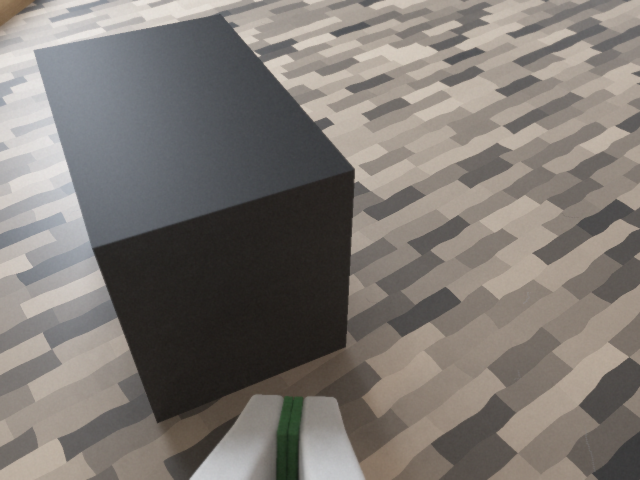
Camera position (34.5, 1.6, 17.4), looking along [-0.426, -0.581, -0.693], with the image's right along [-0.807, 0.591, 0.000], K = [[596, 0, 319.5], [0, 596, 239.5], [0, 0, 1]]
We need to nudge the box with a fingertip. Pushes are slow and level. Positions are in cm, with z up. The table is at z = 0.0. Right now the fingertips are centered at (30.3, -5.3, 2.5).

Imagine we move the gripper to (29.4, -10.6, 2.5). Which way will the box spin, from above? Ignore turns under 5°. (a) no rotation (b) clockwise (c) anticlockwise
a
